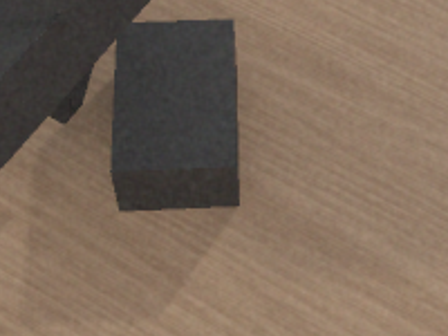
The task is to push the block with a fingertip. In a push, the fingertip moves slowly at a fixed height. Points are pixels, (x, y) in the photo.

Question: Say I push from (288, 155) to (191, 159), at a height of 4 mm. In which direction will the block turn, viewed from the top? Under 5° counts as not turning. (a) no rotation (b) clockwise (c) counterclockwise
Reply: b

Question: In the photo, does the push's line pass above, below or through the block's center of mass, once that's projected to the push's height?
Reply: Below it
